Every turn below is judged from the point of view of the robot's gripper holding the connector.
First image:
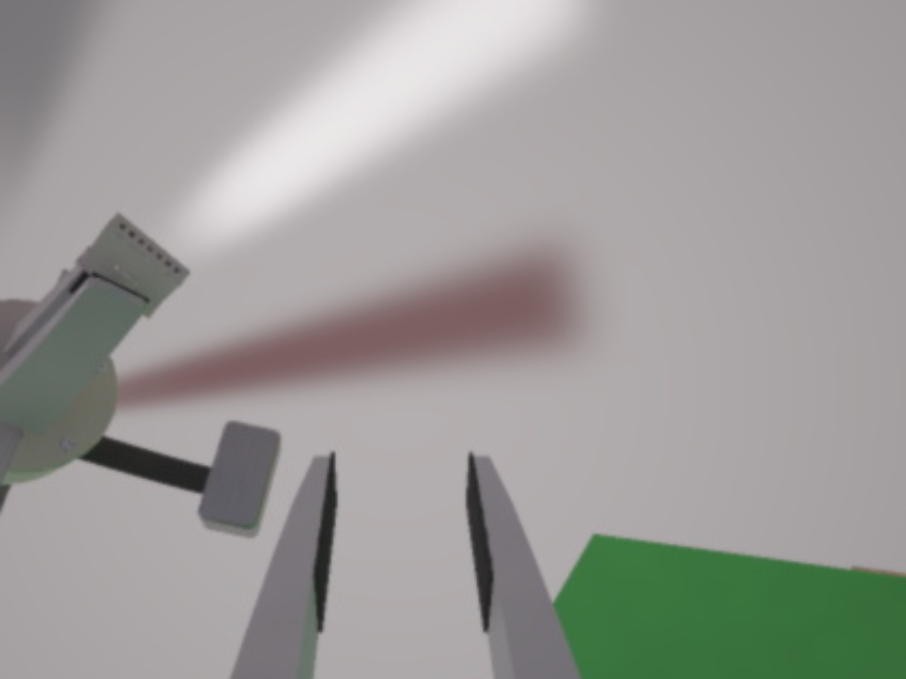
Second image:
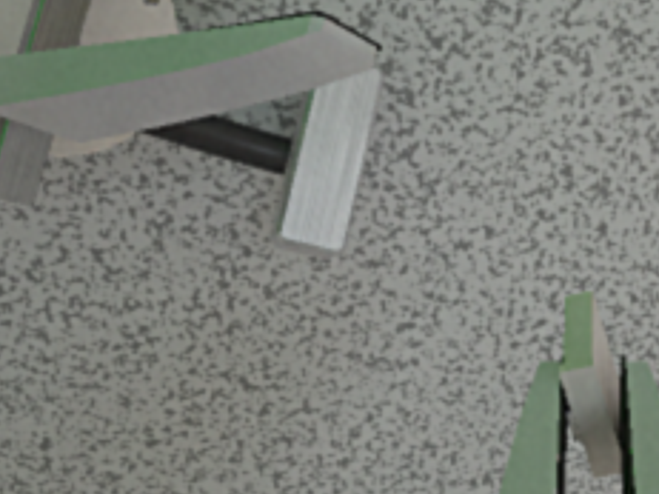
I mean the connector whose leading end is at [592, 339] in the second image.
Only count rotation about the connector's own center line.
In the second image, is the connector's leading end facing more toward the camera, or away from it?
Away
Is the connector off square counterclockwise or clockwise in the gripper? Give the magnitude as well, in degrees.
Counterclockwise, 14.2°
